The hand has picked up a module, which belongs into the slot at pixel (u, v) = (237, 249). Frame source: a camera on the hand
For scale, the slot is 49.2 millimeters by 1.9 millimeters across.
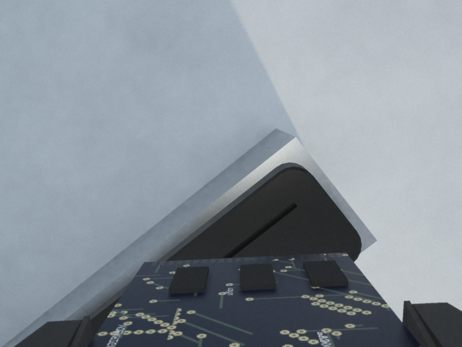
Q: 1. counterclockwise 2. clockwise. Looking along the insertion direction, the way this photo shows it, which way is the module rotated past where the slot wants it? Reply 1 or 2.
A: 2

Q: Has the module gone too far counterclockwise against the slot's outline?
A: No

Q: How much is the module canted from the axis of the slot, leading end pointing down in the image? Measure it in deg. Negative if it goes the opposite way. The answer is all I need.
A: 1

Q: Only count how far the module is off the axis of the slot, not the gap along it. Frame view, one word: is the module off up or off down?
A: up

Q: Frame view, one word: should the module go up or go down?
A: down
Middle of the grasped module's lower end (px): [244, 260]
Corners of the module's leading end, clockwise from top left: [146, 261], [343, 252], [343, 258], [146, 268]
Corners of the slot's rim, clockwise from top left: [178, 291], [293, 202], [297, 206], [181, 296]
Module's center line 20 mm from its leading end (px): [245, 286]
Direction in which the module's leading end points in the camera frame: [0.02, -0.10, 0.99]
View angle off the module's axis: 15°
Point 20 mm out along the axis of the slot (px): [236, 267]
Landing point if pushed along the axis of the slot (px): [244, 221]
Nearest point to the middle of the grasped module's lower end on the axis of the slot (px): [234, 297]
